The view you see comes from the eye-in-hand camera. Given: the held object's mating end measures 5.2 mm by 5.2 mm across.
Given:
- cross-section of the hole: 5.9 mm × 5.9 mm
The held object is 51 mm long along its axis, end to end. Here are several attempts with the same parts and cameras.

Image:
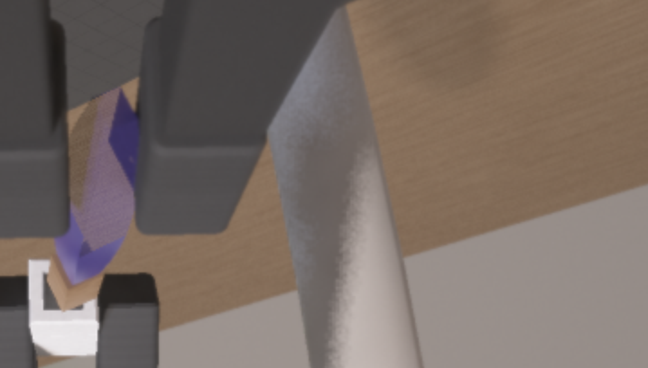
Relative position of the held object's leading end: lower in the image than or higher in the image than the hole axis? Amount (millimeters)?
Lower, 0.6 mm
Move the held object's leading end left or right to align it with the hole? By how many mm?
Left, 1.2 mm
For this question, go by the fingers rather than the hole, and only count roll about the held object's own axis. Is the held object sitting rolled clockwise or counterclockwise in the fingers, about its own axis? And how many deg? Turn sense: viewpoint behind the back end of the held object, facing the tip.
Counterclockwise, 24°
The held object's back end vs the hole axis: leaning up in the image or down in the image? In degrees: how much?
Up, 4°
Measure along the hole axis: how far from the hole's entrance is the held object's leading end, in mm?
Unclear when looking along the axis: roughly 0 to 11 mm. A side view would help.

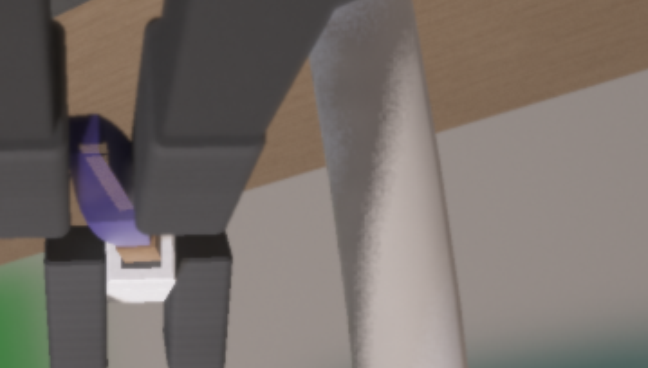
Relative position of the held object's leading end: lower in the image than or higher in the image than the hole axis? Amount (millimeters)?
Higher, 0.2 mm
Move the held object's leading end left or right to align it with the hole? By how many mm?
Left, 0.2 mm
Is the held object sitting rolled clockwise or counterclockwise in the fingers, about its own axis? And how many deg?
0°
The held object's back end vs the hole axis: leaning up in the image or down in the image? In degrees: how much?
Up, 1°
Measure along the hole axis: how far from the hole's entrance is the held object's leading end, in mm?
Unclear when looking along the axis: roughly 0 to 12 mm. A side view would help.

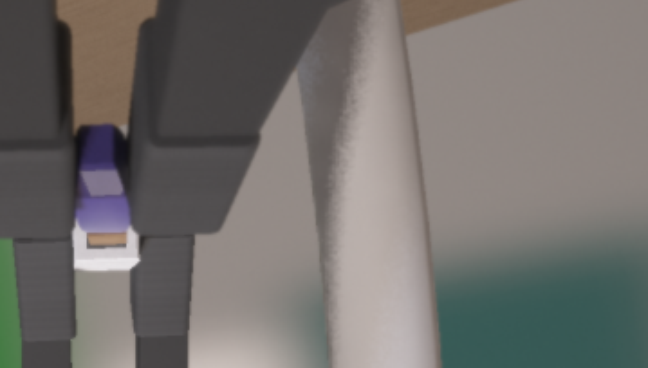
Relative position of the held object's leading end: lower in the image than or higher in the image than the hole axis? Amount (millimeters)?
Lower, 0.3 mm
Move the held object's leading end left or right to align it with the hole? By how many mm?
Left, 0.1 mm
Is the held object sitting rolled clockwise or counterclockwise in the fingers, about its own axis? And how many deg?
0°
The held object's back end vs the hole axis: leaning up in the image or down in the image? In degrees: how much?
Up, 2°
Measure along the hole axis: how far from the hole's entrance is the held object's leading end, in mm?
Unclear when looking along the axis: roughly 1 to 17 mm. A side view would help.

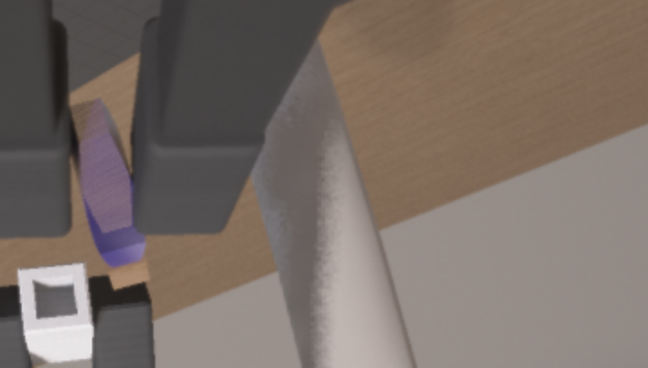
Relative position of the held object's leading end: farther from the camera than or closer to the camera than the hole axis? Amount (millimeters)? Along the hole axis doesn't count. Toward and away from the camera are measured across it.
Farther, 4.1 mm
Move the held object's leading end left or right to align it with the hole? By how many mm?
Left, 10.1 mm
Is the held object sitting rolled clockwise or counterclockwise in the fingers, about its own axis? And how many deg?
Counterclockwise, 13°
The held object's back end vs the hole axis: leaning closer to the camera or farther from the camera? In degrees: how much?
Closer, 1°
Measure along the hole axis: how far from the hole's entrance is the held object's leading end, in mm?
Unclear when looking along the axis: roughly 0 to 11 mm. A side view would help.

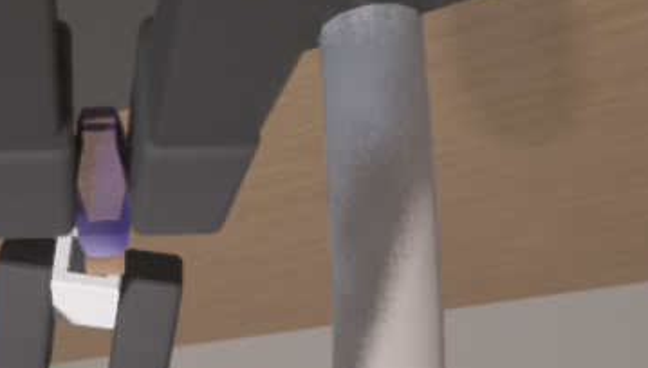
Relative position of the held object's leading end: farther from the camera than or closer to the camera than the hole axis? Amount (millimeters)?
Closer, 0.7 mm
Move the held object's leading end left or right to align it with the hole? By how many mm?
Left, 2.2 mm
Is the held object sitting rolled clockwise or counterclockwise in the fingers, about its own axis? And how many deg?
0°
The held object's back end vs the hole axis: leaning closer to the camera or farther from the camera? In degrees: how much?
Closer, 4°
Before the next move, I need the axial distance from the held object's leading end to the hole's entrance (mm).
1.7 mm

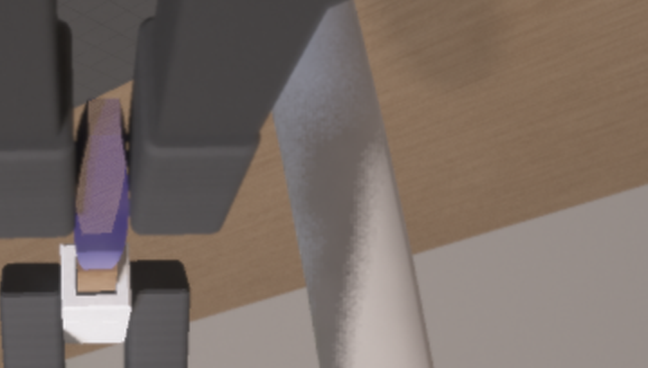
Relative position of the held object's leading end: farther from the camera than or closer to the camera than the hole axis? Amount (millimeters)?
0.0 mm
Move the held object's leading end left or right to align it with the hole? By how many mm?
0.0 mm
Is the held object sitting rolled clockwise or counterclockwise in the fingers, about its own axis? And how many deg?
0°
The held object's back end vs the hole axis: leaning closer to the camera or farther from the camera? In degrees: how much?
0°
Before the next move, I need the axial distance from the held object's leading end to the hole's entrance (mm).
1.0 mm

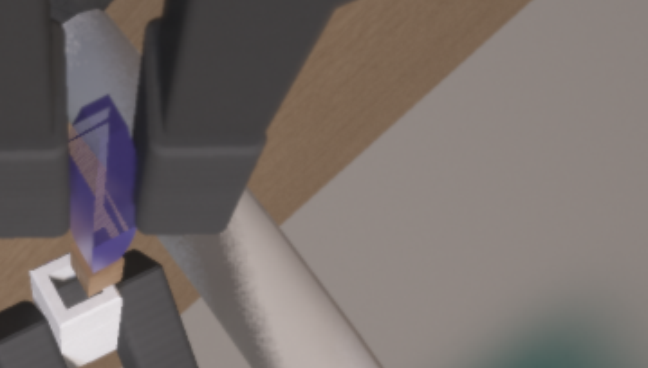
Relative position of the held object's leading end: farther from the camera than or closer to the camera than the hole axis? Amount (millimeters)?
Farther, 1.4 mm
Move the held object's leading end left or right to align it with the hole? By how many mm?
Left, 2.8 mm
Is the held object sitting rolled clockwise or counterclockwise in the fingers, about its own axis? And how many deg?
Counterclockwise, 27°
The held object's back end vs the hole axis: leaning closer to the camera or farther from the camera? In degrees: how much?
Closer, 6°
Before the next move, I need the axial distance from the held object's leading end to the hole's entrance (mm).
0.5 mm

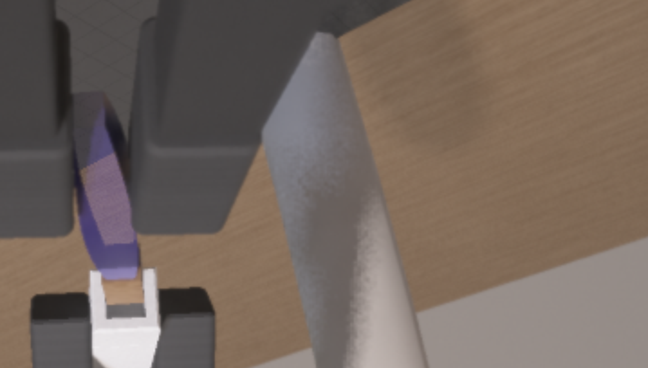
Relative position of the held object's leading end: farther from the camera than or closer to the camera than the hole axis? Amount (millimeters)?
Closer, 0.1 mm
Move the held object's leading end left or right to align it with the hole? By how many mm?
Right, 0.2 mm
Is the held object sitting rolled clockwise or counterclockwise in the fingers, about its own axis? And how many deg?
0°
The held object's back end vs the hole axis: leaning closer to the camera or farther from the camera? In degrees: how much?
Closer, 2°
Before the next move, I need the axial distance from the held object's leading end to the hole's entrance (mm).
5.8 mm
